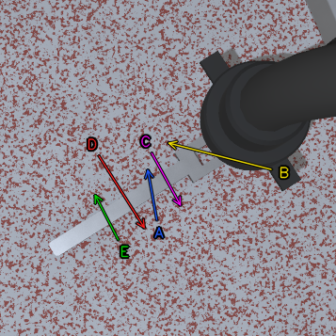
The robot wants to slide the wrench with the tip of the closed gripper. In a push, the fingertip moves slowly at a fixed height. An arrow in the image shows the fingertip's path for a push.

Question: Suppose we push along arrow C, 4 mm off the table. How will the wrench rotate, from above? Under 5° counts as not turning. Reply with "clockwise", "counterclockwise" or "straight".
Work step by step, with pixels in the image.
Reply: The push goes from [151, 152] to [180, 204].
In the image, it goes mostly down.
The center of mass is at [141, 194].
The push's line passes right of the center of mass.
Pushing down, right of the center of mass, turns it clockwise.
Answer: clockwise
